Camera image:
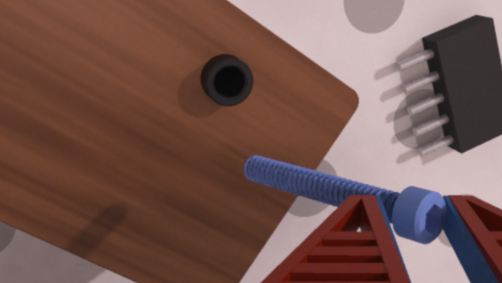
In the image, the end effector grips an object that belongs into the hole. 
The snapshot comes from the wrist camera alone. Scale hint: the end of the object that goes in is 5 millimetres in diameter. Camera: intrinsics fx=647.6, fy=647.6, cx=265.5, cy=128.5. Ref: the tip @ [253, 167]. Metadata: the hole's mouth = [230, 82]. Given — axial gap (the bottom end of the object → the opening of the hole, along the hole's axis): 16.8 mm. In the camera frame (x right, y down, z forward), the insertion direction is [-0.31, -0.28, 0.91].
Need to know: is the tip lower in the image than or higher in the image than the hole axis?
lower
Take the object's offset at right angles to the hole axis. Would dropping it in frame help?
No
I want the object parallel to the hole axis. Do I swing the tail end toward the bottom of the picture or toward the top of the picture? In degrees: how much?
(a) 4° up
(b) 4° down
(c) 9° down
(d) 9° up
b
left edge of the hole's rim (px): [214, 84]
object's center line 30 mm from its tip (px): [381, 204]
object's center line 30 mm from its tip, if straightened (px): [313, 236]
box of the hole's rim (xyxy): [214, 67, 245, 98]
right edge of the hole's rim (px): [245, 81]
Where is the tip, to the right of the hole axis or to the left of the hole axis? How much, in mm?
left, 0.2 mm
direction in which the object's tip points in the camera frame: [-0.67, -0.14, 0.73]
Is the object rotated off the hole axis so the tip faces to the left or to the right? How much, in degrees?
left, 24°
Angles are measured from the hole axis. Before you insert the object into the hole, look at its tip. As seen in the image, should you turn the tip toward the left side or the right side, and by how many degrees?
The right side, 24 degrees
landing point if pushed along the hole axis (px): [230, 141]
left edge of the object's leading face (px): [243, 170]
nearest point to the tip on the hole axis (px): [254, 102]
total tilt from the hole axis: 25°
